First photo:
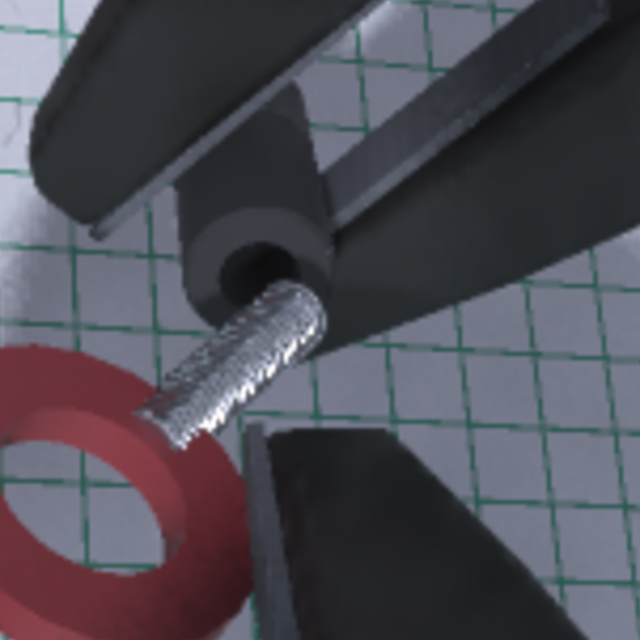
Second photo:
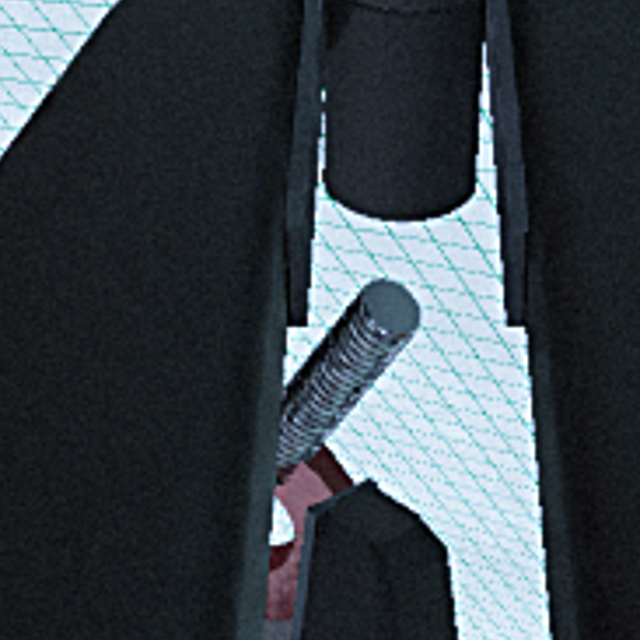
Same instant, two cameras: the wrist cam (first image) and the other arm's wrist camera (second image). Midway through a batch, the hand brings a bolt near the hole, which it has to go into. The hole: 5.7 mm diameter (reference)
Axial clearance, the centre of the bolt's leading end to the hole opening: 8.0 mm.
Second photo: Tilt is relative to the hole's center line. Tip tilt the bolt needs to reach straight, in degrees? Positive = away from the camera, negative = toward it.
+18°

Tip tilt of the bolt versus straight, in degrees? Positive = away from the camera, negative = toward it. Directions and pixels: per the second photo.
-18°

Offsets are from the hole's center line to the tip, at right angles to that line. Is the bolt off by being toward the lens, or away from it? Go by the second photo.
Toward the lens, 2.5 mm.
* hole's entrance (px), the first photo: [259, 277]
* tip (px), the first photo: [293, 314]
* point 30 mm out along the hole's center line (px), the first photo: [296, 544]
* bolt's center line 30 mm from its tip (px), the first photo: [57, 525]
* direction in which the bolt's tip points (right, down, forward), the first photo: [0.53, -0.46, 0.72]
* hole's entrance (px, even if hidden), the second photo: [399, 186]
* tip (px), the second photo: [392, 306]
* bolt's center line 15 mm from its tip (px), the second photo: [299, 420]
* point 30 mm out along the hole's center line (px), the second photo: [384, 542]
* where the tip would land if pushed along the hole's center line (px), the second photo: [396, 204]
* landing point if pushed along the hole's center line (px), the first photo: [283, 252]
